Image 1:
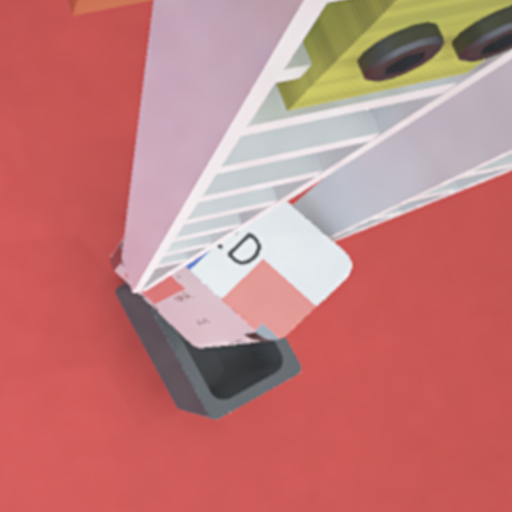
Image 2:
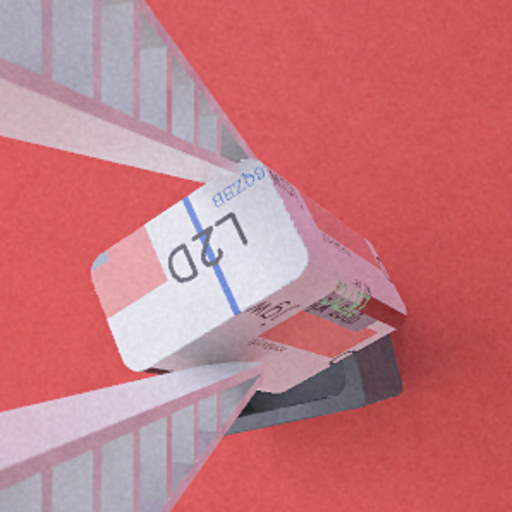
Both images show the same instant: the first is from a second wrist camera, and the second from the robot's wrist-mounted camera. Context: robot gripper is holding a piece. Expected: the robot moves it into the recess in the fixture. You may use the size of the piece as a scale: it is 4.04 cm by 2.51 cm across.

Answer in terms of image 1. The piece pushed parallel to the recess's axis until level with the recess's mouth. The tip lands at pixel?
(171, 279)
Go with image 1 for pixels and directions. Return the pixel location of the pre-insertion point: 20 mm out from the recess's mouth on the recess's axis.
(253, 327)
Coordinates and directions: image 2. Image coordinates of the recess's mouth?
(267, 359)
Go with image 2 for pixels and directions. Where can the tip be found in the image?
(318, 316)
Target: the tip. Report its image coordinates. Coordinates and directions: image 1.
(180, 277)
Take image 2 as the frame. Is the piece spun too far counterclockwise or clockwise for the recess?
Counterclockwise
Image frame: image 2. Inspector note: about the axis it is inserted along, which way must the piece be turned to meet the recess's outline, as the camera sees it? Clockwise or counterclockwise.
clockwise
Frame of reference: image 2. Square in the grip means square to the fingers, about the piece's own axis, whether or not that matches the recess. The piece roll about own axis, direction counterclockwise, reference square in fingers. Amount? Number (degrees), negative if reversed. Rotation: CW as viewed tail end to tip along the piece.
31
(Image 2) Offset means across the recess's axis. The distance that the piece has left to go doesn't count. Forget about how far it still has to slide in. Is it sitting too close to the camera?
Yes
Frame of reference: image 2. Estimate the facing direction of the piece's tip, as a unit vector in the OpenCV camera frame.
[0.43, 0.19, 0.88]
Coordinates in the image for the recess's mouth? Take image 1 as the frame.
(221, 327)
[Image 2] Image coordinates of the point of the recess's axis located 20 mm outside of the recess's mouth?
(228, 365)
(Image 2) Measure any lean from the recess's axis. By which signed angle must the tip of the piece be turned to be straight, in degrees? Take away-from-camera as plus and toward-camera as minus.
-7°
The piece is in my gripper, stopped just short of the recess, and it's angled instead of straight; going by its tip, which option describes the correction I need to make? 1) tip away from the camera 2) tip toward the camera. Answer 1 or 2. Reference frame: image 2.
2
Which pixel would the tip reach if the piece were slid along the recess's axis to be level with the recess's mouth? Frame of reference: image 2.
(331, 315)
